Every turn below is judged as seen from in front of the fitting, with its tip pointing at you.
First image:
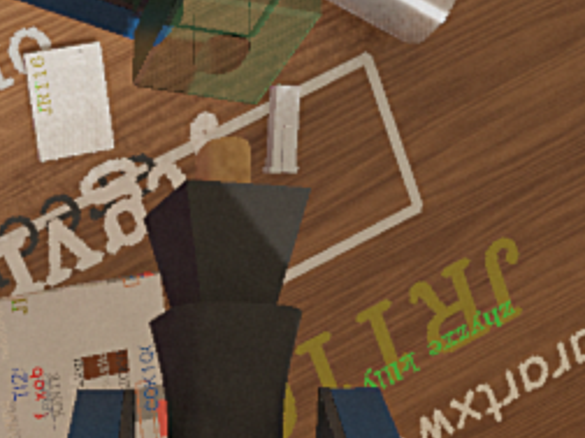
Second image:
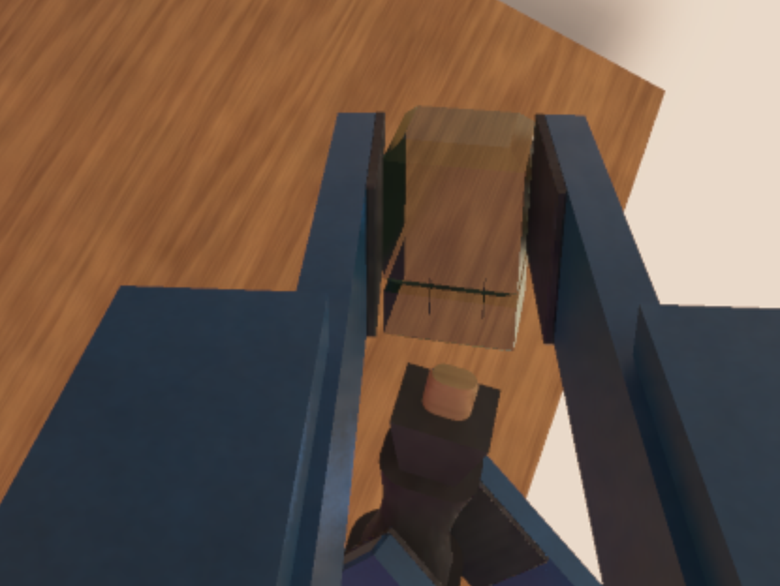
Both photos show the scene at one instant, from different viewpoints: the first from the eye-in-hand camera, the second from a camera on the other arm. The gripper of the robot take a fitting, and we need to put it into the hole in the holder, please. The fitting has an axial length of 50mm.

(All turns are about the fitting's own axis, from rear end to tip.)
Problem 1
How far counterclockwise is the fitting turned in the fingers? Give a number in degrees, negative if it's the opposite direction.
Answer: +18.5
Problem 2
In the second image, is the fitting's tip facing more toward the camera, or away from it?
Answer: toward
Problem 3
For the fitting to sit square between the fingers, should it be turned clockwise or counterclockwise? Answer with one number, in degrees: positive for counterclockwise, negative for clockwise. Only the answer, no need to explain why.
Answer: -18.5
